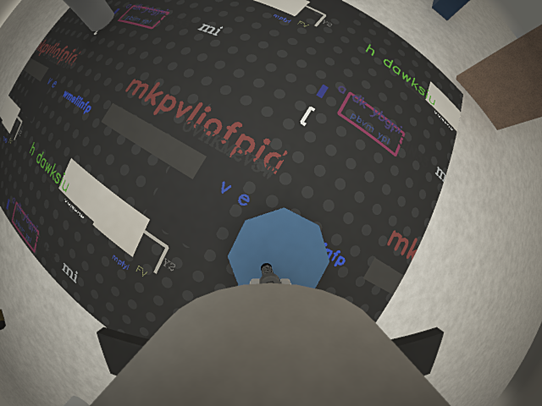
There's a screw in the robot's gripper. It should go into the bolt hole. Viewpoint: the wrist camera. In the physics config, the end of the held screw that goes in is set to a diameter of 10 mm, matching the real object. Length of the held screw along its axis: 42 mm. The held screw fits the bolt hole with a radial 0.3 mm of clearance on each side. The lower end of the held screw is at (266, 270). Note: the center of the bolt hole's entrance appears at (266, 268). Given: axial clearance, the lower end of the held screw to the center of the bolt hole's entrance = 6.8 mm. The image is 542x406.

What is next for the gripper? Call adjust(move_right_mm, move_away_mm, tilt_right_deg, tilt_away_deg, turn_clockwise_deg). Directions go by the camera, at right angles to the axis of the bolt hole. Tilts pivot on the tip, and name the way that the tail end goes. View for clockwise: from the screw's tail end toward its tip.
adjust(-0.1, -0.1, 0, 0, 0)
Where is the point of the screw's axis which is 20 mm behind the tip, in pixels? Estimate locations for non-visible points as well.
(268, 277)
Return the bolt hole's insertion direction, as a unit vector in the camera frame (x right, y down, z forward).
[-0.08, 0.00, 1.00]
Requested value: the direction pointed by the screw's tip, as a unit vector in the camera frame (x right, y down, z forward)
[-0.08, 0.01, 1.00]
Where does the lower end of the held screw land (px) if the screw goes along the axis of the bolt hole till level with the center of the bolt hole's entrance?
(266, 268)
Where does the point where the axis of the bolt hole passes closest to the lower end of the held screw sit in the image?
(266, 270)
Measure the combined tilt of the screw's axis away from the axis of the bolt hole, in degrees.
0.2°
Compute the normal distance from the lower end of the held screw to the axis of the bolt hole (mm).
0.1 mm
